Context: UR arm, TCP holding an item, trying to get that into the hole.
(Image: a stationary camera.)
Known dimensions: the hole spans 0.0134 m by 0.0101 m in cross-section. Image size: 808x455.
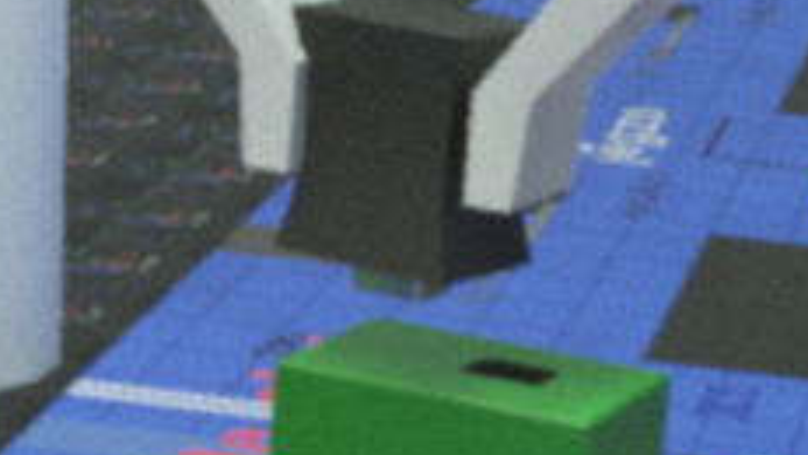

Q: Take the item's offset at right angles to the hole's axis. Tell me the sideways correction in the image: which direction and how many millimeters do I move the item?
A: Right, 17.6 mm

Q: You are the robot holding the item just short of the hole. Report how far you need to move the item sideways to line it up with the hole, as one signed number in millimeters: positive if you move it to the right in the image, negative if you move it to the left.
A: +17.6 mm

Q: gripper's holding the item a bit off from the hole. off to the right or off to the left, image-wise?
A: to the left
